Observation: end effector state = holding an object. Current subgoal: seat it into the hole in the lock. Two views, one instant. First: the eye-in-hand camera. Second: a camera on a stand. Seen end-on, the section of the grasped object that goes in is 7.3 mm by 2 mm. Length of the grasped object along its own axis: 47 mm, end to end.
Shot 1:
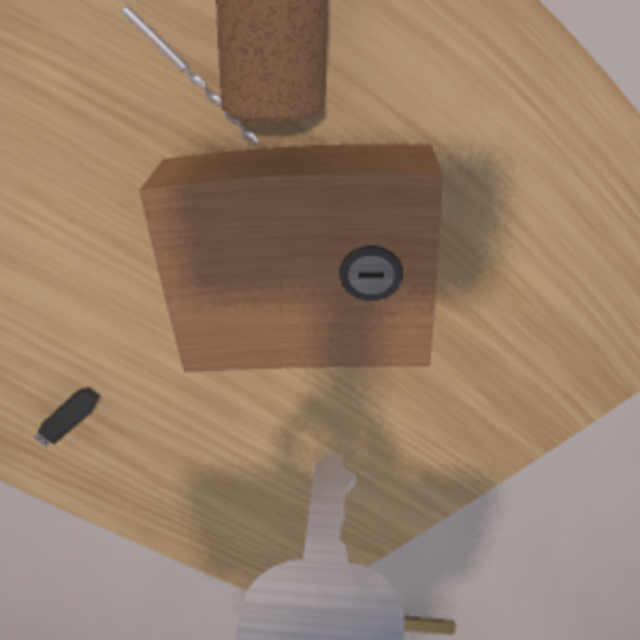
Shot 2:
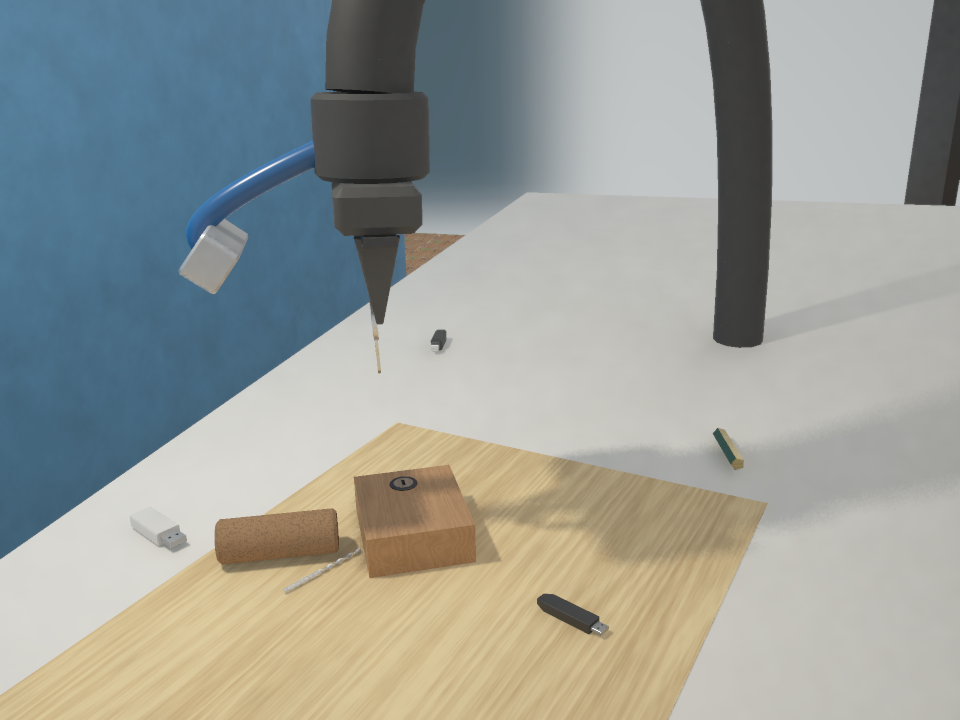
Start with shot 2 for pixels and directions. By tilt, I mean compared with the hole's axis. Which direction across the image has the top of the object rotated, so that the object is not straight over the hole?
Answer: Left
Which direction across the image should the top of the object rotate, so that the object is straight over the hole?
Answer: Right
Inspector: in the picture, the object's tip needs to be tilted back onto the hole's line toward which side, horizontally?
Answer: Left
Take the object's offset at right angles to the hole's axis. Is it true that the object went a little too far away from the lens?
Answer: No
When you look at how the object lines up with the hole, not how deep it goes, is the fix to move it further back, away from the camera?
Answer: Yes
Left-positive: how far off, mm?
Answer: 10.7 mm
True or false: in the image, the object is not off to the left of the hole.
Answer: False
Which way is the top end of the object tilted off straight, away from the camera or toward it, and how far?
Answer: Toward the camera, 3 degrees
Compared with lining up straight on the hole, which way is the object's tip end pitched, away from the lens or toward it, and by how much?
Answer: Away from the lens, 3°
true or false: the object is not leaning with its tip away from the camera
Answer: false
